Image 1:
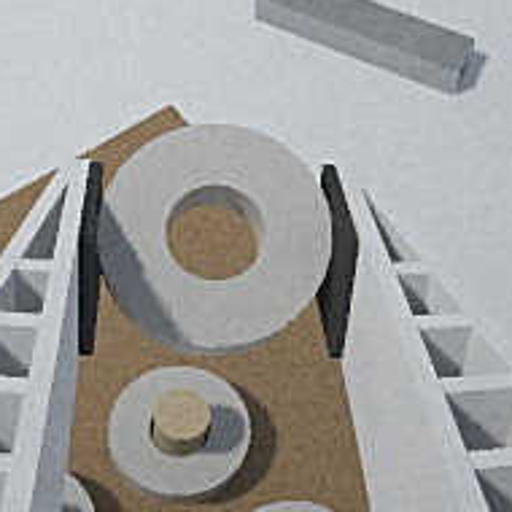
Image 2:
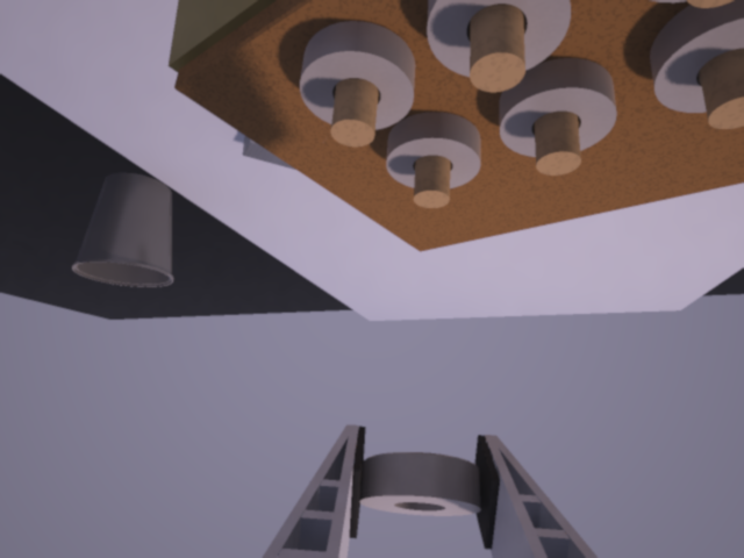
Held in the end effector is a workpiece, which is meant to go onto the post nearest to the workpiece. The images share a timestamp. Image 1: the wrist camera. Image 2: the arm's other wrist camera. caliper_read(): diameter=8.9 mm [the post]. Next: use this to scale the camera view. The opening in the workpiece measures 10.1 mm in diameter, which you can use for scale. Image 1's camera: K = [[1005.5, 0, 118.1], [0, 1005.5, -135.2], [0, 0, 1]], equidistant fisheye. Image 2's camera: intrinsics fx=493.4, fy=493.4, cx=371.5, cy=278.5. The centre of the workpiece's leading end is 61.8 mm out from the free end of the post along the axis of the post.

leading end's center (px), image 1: (210,249)
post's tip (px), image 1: (182,413)
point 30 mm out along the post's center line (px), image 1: (192,351)
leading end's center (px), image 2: (420,466)
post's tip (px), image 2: (431,199)
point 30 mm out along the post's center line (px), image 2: (426,316)
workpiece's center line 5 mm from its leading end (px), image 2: (419,492)
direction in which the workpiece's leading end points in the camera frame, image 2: [0.07, -0.84, 0.54]
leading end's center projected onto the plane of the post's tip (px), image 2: (430,200)
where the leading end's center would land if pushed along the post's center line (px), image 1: (183,412)

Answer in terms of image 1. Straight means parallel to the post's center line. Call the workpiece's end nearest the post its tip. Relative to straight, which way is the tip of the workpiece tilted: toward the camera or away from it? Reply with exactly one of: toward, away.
away

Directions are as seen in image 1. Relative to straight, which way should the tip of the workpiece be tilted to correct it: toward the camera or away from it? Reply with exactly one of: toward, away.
toward

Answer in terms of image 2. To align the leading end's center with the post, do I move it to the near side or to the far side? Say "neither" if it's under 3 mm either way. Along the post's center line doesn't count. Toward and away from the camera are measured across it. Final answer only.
neither
